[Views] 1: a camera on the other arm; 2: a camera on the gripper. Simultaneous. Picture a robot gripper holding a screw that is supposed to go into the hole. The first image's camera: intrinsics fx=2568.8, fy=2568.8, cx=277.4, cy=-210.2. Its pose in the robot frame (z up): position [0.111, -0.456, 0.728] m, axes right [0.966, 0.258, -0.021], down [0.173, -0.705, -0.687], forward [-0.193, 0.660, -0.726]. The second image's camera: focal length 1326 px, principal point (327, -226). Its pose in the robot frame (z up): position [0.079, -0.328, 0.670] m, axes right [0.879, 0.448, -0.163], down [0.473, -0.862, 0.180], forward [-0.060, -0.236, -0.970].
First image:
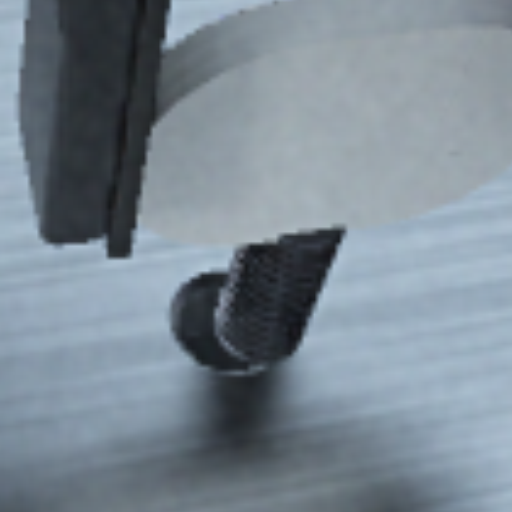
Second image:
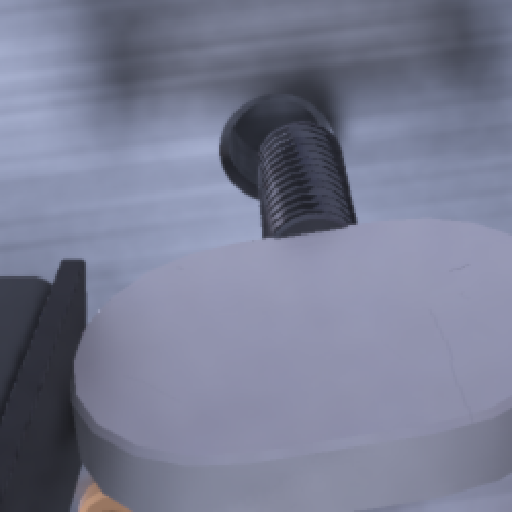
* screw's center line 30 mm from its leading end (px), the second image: (343, 463)
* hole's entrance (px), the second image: (277, 148)

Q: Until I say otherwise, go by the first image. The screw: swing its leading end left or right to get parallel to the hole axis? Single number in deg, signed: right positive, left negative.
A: +2

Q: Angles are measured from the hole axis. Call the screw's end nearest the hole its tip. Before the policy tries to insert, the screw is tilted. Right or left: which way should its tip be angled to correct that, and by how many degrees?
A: Right, 2 degrees
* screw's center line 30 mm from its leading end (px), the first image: (374, 20)
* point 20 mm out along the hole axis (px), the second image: (284, 311)
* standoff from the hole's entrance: 0.3 mm
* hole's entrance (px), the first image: (230, 321)
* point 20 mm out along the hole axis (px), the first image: (290, 119)
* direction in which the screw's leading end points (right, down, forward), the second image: [-0.09, -0.18, 0.98]
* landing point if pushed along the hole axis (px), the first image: (256, 329)
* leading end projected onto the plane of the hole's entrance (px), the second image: (299, 157)
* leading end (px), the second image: (299, 159)

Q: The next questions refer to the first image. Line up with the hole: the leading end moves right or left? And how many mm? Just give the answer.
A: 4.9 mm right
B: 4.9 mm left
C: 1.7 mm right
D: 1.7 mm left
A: D

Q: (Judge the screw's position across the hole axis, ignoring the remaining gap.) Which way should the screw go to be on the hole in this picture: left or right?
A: left
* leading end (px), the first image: (256, 326)

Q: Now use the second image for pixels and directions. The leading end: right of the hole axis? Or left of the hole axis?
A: right
